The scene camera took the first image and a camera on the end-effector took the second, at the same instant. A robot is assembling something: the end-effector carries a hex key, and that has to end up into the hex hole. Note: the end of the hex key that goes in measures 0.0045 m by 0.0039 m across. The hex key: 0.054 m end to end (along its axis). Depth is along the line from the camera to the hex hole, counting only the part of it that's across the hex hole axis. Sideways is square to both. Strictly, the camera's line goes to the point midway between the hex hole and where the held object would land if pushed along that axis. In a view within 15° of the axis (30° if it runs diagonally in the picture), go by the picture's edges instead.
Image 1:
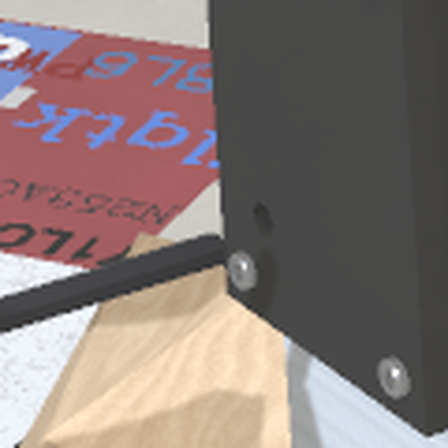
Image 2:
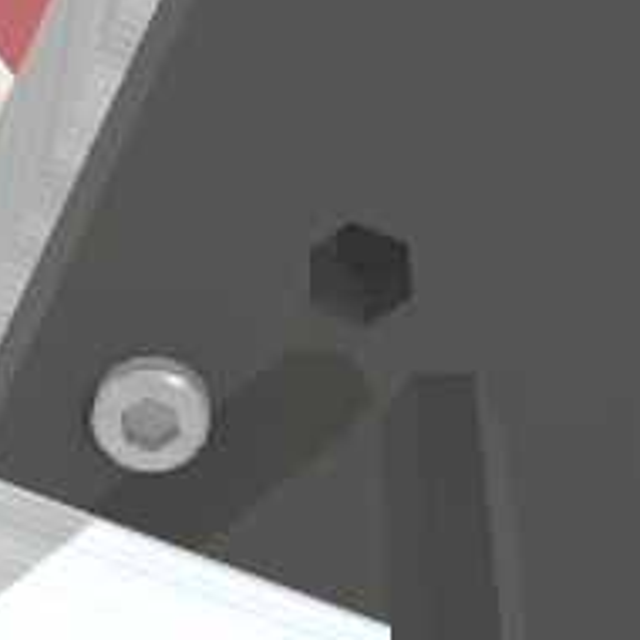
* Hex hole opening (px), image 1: [263, 220]
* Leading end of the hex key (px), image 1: [218, 247]
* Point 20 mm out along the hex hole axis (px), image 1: [123, 263]
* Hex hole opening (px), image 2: [358, 275]
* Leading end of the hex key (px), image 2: [441, 415]
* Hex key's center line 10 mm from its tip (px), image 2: [453, 567]
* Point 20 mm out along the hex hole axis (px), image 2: [368, 559]
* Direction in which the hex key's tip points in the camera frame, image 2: [-0.03, -0.34, 0.94]
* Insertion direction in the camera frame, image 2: [-0.03, -0.34, 0.94]
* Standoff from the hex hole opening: 8.4 mm
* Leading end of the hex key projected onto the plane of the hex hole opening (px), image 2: [432, 305]
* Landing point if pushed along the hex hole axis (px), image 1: [277, 229]

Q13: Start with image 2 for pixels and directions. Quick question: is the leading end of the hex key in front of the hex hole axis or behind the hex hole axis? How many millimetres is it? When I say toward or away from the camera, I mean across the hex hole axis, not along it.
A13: Behind, 1.5 mm

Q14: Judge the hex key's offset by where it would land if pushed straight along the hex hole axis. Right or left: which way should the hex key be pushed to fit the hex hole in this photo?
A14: It should be pushed to the left.

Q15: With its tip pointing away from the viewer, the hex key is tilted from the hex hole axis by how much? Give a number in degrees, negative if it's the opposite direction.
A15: 0

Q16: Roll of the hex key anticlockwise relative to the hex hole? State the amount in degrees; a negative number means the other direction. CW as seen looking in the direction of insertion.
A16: 21

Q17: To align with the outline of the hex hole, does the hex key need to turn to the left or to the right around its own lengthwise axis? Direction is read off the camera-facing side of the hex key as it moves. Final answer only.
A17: Right

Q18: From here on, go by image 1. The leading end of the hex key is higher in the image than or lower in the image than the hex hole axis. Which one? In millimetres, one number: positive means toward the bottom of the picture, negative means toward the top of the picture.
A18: 1.6

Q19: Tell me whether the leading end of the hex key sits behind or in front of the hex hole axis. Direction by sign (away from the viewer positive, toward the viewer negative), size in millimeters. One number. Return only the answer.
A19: -2.8

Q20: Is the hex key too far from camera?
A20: No
